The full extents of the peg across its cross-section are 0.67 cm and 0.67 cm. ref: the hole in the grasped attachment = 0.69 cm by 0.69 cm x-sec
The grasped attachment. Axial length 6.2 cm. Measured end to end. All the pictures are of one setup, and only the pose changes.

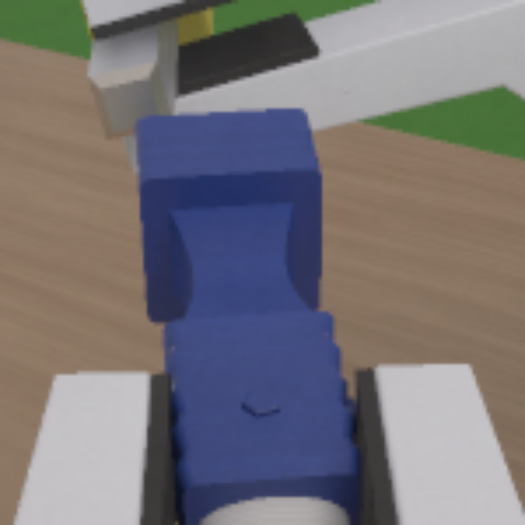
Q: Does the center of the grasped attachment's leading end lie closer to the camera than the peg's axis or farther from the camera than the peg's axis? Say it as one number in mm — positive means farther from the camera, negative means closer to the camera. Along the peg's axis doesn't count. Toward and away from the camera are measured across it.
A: 3
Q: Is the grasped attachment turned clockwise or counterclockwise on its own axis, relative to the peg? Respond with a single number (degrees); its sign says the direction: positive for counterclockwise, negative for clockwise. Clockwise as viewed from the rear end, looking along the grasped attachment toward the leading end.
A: -12
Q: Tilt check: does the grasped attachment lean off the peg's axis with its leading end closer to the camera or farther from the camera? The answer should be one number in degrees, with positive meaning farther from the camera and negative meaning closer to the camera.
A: -7
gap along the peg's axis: 10 mm

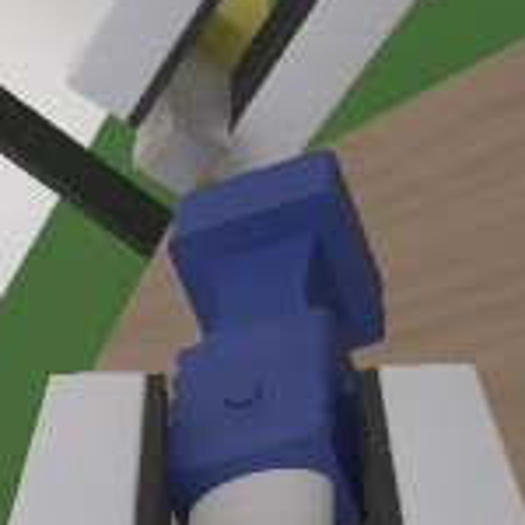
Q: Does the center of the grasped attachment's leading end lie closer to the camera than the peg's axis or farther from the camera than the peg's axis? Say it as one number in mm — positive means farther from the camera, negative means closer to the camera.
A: 4
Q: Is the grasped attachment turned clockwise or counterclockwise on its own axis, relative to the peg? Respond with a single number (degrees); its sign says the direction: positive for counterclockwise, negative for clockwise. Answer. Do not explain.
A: -36
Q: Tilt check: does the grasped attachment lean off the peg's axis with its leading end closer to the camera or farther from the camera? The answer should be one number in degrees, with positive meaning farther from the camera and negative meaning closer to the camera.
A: 1
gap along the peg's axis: 8 mm

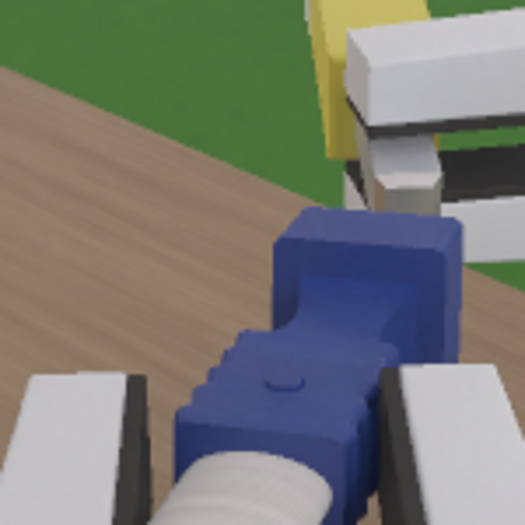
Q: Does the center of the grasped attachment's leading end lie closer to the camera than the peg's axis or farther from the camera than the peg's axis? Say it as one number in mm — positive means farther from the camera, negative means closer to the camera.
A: 0
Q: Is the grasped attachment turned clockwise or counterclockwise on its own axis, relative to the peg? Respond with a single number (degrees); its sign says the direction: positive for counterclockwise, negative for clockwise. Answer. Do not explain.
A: 0
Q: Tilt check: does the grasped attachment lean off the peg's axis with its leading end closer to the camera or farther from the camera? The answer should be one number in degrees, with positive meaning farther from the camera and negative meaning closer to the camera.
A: 12
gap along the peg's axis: 15 mm

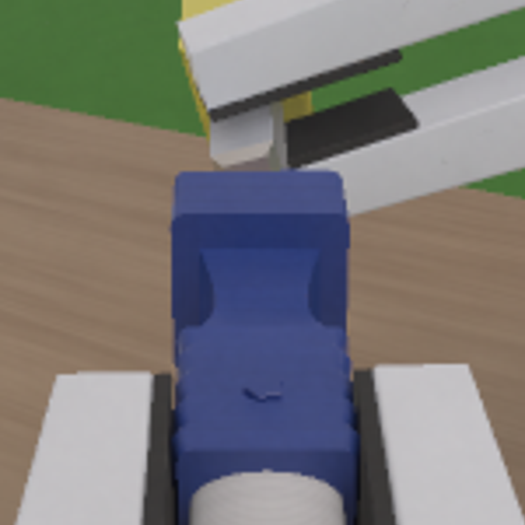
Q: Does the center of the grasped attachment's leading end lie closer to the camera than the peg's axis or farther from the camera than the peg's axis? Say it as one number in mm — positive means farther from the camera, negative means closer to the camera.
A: -2
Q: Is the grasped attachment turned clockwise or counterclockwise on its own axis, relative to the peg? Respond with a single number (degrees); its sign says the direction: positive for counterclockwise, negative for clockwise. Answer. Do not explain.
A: -16
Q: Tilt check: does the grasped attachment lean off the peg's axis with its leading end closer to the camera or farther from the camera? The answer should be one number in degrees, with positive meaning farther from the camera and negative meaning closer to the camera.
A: 2
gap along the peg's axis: 18 mm
